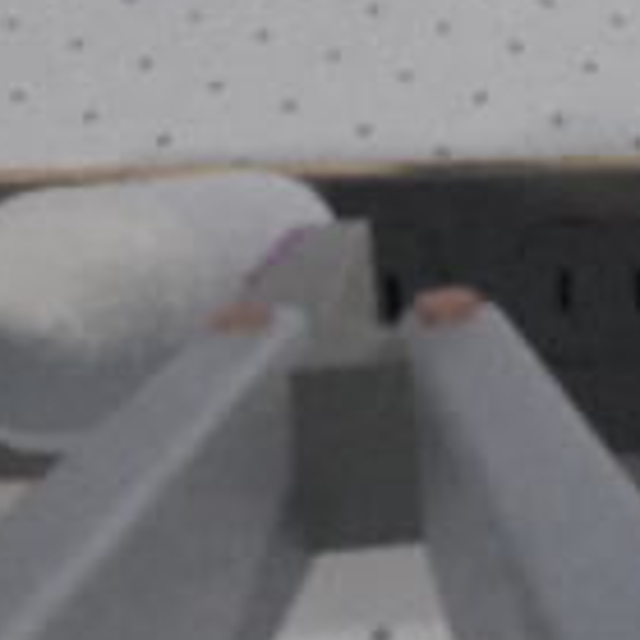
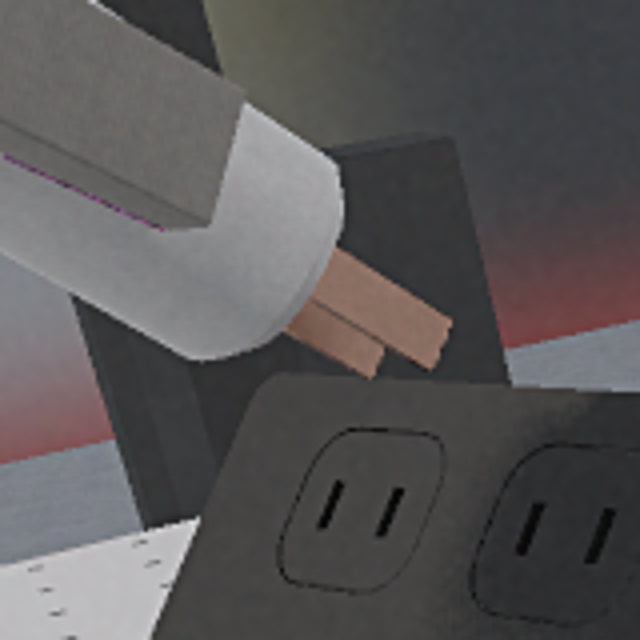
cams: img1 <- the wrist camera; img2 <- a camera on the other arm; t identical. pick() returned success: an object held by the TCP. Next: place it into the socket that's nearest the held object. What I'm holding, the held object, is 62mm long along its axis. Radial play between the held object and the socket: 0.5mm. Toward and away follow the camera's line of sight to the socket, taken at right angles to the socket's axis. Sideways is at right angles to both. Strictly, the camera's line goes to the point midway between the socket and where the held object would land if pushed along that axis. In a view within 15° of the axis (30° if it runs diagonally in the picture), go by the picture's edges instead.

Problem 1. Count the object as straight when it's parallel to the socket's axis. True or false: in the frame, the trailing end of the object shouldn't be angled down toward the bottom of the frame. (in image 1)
False

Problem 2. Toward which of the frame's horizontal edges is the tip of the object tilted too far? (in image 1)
Toward the bottom edge

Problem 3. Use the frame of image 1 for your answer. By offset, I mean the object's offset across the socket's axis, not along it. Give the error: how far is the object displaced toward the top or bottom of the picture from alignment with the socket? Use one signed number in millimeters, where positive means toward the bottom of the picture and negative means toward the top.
-10.3 mm

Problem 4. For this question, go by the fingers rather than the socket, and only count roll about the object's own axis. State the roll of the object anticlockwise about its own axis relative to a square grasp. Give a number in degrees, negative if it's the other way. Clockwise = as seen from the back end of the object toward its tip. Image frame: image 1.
-1

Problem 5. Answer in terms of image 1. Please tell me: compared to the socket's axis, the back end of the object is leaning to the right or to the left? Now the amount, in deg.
8° left

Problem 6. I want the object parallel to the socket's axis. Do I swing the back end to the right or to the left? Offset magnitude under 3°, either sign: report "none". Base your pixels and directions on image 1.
Right
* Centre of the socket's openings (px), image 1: (353, 298)
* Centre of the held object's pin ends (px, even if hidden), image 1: (290, 254)
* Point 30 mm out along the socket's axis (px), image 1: (320, 333)
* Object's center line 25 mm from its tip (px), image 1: (220, 275)
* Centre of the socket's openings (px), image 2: (564, 532)
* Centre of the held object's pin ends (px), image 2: (410, 352)
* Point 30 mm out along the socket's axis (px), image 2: (372, 418)
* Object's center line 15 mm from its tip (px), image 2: (296, 282)
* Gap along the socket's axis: 25.4 mm
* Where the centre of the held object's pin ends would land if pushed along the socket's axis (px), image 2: (567, 452)
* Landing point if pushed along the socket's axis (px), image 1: (321, 234)

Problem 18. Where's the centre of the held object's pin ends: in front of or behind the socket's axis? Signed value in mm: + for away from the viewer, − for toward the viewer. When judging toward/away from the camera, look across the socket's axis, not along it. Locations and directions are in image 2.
7.8

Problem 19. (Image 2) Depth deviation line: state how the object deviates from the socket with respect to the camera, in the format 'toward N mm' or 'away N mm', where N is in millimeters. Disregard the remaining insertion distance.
away 7.8 mm
